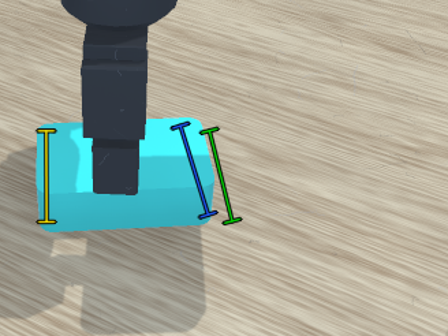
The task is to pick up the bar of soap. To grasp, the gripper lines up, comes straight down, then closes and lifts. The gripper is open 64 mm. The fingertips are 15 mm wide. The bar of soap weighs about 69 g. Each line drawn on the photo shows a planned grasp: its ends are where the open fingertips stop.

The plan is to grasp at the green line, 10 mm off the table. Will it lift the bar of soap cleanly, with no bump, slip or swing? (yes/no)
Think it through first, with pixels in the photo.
Open fingertips: (209, 130) and (232, 221)
Way in: clear.
The fingers overlap it by 13 mm from their tips.
They only catch its edge, so the first finger pushes it aside.
Answer: no
